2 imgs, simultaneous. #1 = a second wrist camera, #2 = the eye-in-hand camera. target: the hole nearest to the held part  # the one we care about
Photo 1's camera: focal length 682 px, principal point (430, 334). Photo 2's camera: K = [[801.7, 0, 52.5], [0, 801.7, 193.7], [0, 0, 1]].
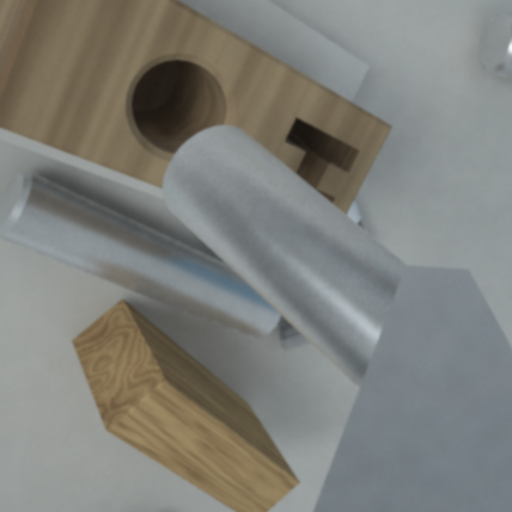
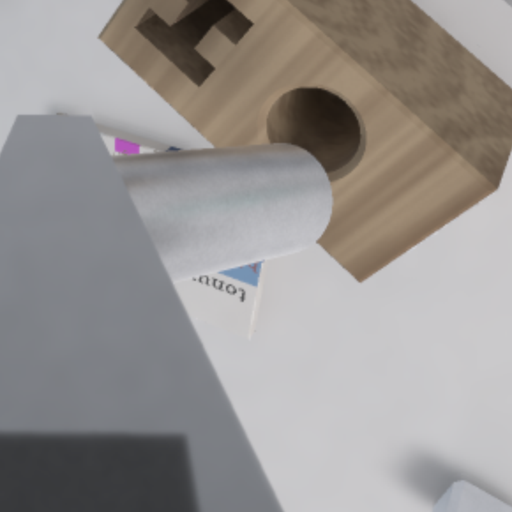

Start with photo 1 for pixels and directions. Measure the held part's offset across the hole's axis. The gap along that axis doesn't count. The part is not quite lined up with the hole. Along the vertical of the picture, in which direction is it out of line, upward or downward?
Downward
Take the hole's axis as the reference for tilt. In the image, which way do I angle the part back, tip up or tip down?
Tip down
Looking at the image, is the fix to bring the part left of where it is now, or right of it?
The fix is to bring it right.
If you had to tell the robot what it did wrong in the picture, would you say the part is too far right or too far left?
I'd say it's too far left.
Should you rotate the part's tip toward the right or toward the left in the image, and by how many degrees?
Toward the right, 15°
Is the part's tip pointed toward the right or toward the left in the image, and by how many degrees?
Toward the left, 15°
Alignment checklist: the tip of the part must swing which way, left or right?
right
